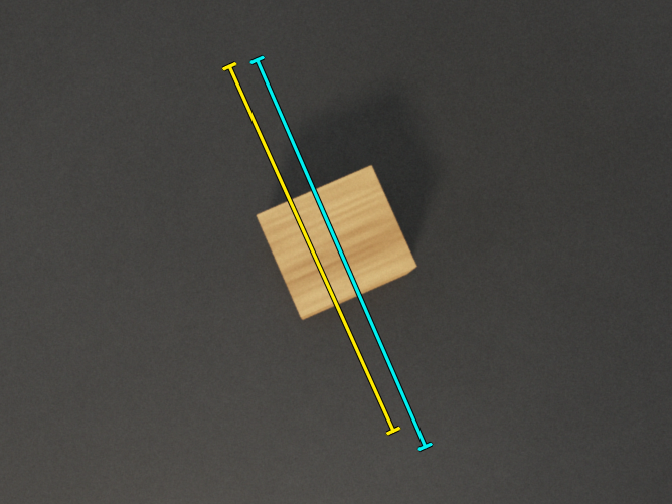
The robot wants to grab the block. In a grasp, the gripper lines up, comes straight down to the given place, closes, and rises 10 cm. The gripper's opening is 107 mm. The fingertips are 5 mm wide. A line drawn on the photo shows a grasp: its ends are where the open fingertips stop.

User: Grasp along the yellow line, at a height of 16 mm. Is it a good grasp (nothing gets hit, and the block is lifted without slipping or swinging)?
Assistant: Yes.
